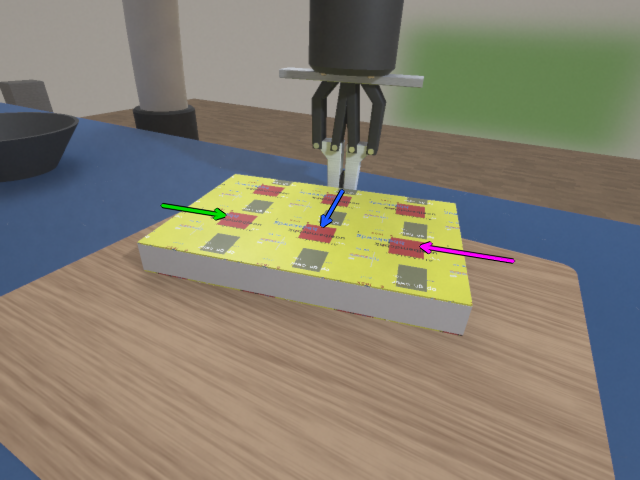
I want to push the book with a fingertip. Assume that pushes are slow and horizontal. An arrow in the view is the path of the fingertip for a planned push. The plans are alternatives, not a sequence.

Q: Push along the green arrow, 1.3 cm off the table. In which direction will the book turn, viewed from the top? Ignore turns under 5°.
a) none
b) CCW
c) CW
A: a

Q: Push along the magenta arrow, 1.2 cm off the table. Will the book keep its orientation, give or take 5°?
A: Yes.

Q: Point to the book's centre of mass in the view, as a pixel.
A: [318, 233]
